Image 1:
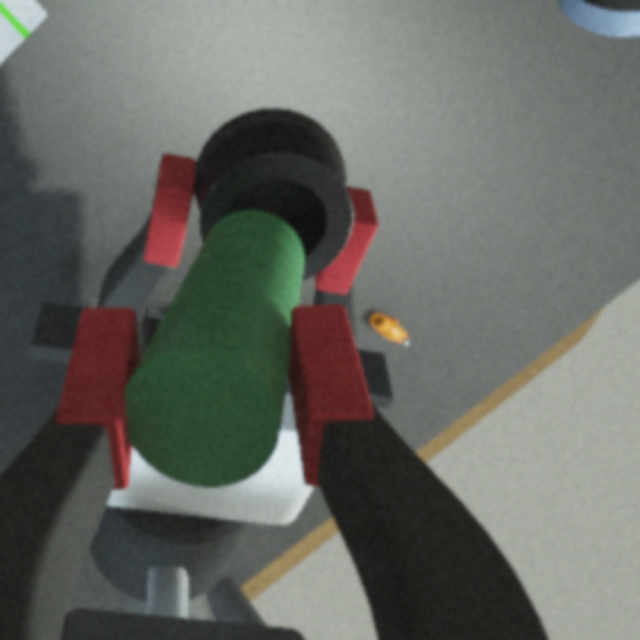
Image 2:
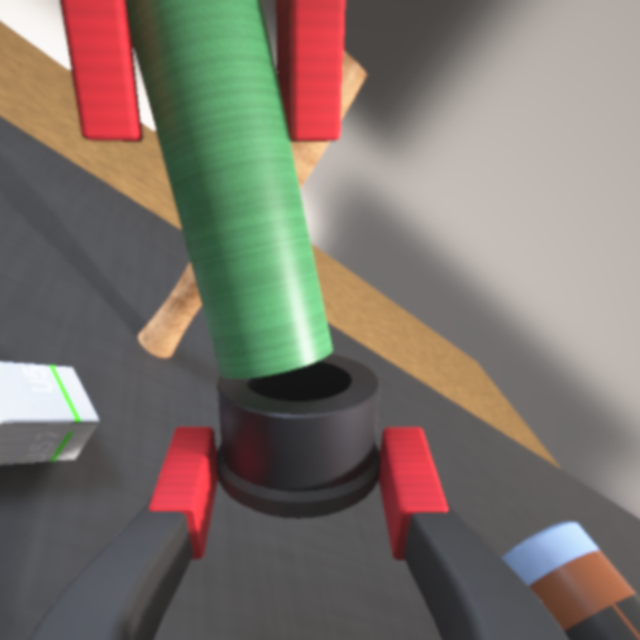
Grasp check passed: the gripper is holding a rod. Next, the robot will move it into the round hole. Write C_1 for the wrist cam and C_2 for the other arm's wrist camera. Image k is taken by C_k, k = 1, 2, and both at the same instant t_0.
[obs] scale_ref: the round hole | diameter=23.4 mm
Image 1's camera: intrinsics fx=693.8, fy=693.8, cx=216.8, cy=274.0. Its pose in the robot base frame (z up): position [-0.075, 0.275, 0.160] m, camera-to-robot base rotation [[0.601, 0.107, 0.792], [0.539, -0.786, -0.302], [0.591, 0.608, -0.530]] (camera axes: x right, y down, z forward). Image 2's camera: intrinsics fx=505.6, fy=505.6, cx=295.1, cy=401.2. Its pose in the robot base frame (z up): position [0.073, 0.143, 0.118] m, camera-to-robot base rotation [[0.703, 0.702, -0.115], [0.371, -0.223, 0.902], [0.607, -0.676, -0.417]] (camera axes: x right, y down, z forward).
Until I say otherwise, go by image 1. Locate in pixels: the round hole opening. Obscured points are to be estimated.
(276, 224)

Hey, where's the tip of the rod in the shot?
(252, 259)

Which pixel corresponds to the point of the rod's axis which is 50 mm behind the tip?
(215, 371)

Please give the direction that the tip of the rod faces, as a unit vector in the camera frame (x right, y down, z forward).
[0.16, -0.38, 0.91]

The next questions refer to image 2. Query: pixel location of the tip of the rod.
(276, 361)

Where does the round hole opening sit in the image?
(298, 378)

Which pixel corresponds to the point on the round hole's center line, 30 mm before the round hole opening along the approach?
(298, 235)

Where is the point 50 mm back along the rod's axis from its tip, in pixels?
(212, 86)

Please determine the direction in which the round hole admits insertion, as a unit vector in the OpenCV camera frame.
[0.00, 0.90, 0.44]

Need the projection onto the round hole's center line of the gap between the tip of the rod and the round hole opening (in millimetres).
6.5 mm

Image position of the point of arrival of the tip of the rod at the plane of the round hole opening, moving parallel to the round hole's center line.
(276, 390)

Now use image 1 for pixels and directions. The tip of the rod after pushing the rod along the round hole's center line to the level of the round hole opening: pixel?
(251, 243)

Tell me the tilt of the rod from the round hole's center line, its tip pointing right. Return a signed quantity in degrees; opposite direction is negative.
8

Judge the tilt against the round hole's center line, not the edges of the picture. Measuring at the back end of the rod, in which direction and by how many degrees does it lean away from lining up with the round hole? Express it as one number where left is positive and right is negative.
+8°

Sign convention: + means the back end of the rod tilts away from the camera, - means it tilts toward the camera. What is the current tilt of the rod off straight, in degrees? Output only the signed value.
-14

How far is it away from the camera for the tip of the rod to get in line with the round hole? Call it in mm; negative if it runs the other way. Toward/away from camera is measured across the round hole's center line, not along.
-4.2

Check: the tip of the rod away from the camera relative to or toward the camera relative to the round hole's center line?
away

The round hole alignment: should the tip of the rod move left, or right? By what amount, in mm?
right, 6.4 mm

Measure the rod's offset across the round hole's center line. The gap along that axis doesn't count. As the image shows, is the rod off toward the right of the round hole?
No

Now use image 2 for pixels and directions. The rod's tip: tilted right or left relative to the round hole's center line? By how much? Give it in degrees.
right, 12°

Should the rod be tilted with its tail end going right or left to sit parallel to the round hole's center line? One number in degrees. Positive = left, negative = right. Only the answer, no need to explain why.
-12
